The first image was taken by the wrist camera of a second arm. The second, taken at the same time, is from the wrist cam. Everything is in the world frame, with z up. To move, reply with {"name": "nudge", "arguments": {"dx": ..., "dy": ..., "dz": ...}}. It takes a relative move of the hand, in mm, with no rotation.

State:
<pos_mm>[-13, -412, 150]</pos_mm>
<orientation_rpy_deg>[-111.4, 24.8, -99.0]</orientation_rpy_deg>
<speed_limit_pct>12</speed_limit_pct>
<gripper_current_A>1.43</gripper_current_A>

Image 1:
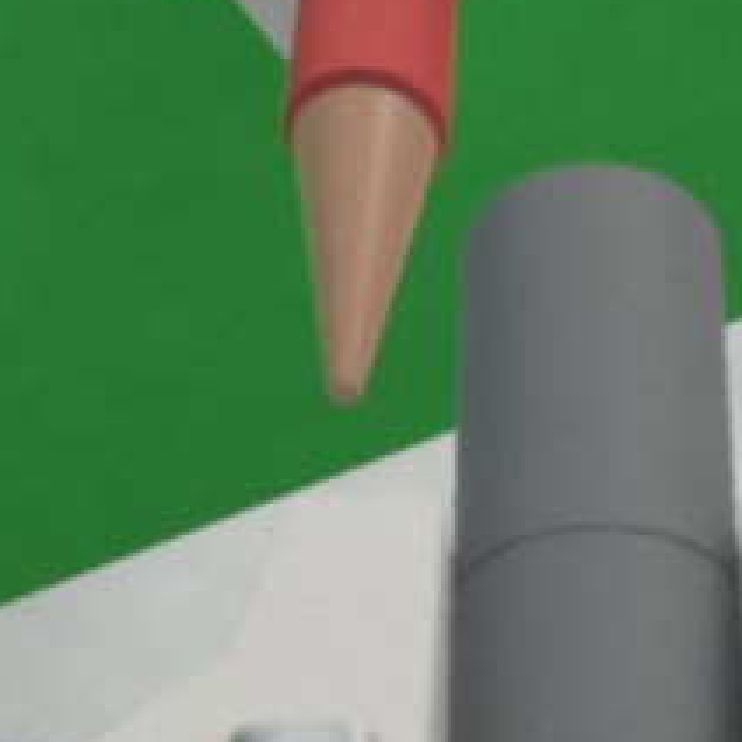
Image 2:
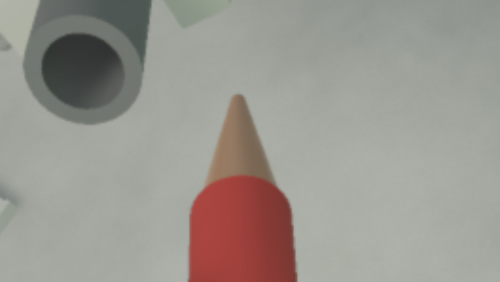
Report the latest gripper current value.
1.43 A
